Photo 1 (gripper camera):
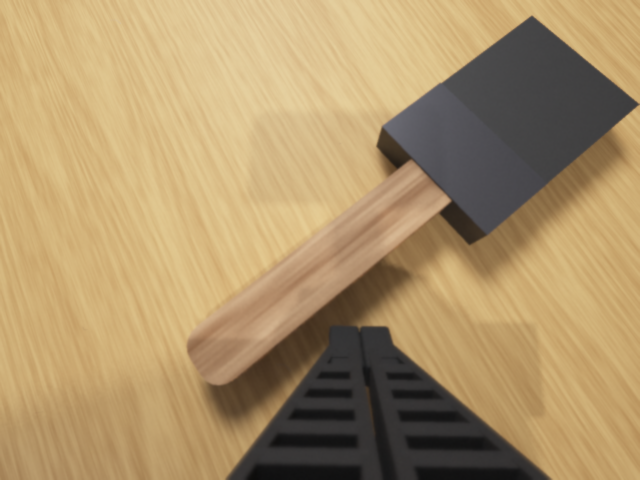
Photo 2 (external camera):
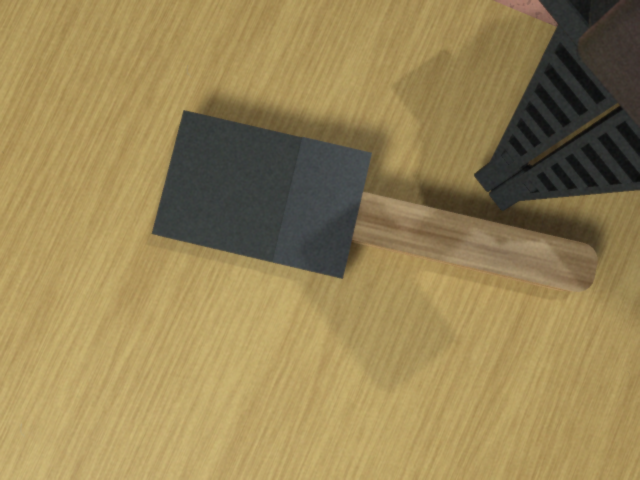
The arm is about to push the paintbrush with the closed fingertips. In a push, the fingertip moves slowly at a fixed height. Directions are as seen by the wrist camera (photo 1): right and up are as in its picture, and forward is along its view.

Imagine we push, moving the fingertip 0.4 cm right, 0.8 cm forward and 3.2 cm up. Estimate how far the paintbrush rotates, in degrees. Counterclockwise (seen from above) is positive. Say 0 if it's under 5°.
-13

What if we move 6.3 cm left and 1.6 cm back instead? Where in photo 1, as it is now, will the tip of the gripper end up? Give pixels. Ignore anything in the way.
(115, 353)

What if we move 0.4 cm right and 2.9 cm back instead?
(390, 373)
